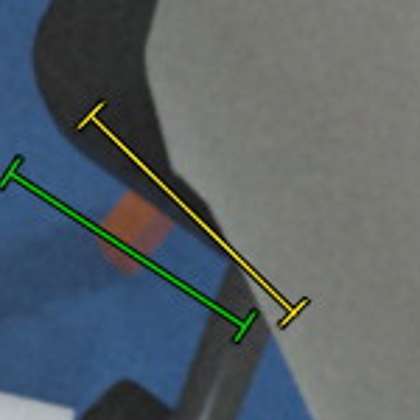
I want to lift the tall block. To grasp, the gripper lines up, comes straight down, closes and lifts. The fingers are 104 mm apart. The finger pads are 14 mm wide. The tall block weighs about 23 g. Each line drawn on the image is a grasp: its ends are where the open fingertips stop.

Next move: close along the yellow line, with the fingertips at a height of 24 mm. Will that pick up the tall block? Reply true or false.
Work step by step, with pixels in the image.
Open fingertips: (90, 115) and (293, 312)
Way in: clear.
The fingers overlap it by 40 mm from their tips.
Width at the pads: 14 mm
Once gripped, the pads press on it head-on.
Weight: about 23 g
Center of mass: (141, 221), 14 mm horizontally from the middle of where it's gripped
The pads can hold that.
Answer: true
